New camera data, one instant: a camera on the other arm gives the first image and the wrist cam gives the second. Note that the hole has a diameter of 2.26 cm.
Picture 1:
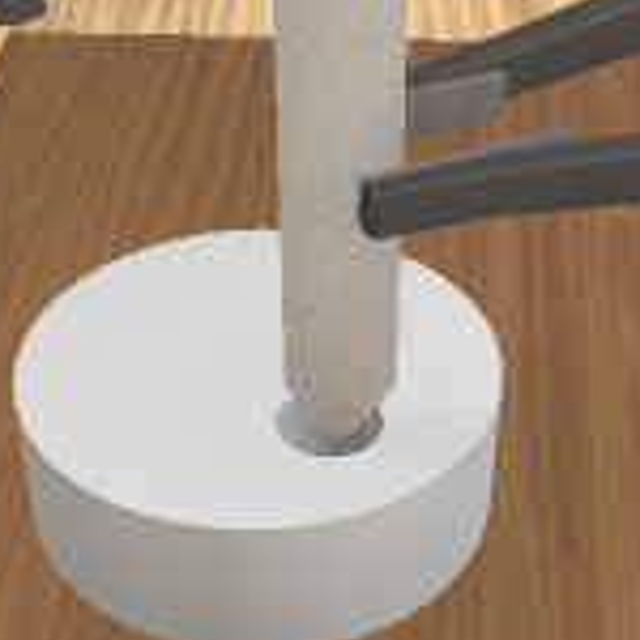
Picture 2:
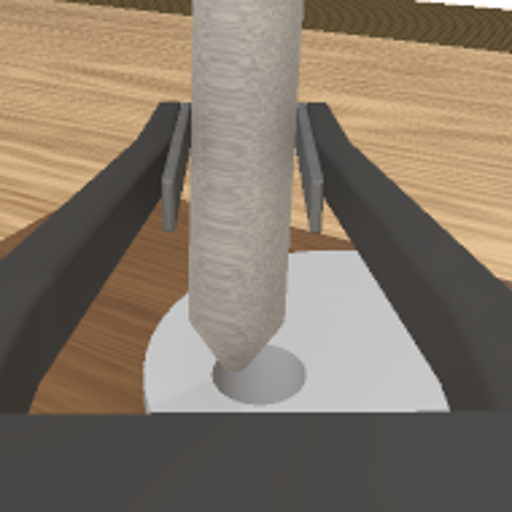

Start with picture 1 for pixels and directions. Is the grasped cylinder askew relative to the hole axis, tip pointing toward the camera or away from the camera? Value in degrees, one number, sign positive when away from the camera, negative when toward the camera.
-1.3

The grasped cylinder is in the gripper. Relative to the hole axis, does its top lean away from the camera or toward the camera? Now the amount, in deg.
1.3° away

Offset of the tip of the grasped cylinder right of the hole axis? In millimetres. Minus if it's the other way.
2

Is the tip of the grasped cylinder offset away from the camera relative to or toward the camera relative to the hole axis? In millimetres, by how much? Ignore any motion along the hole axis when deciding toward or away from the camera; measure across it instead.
5 mm toward

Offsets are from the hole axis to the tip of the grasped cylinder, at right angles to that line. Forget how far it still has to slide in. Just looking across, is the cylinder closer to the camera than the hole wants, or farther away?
closer

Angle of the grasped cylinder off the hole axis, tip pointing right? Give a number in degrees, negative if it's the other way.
0.6
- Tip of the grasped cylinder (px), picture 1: (340, 428)
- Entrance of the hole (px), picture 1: (329, 421)
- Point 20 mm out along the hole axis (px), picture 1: (329, 344)
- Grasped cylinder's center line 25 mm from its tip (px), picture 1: (340, 327)
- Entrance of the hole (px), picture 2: (259, 372)
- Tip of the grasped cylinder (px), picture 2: (235, 362)
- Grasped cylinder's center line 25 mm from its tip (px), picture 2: (238, 270)
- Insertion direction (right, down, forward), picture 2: [-0.02, 0.95, 0.32]
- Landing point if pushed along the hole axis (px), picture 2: (234, 372)
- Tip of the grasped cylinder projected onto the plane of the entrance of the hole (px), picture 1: (340, 438)
